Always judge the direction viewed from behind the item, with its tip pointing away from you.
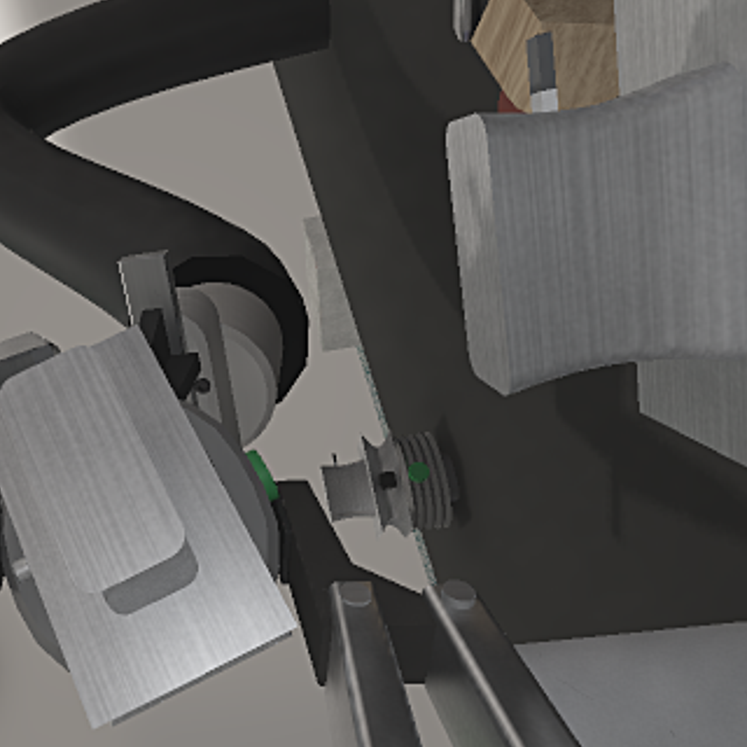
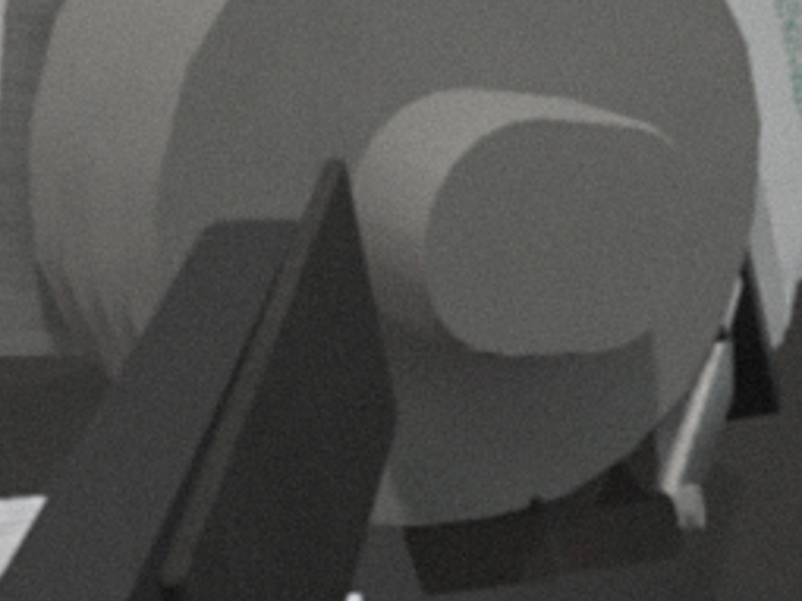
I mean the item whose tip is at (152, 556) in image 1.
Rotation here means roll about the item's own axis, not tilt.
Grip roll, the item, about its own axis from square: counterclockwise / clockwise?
counterclockwise

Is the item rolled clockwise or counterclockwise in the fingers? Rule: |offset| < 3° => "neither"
counterclockwise
